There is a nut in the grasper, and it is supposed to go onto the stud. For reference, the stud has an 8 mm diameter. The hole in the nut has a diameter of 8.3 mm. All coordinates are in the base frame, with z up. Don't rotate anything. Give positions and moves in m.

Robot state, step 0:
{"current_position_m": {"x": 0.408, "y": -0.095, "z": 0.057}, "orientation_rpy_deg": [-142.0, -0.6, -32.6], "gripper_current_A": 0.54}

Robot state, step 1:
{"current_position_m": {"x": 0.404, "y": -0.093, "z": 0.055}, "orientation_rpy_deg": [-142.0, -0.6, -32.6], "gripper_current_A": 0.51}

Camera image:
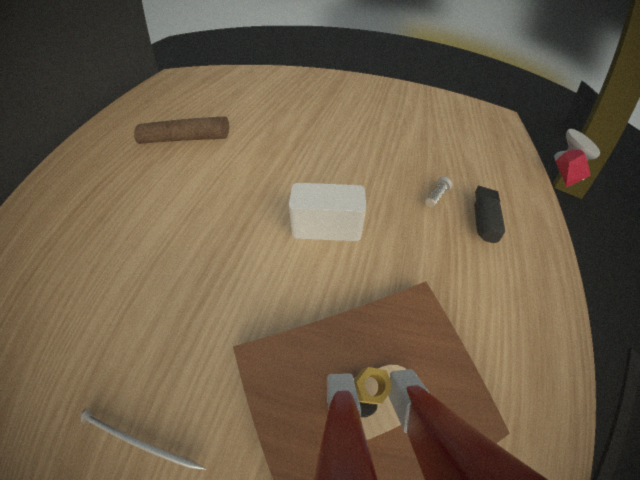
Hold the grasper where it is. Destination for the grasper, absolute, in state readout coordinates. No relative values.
{"x": 0.404, "y": -0.093, "z": 0.055}
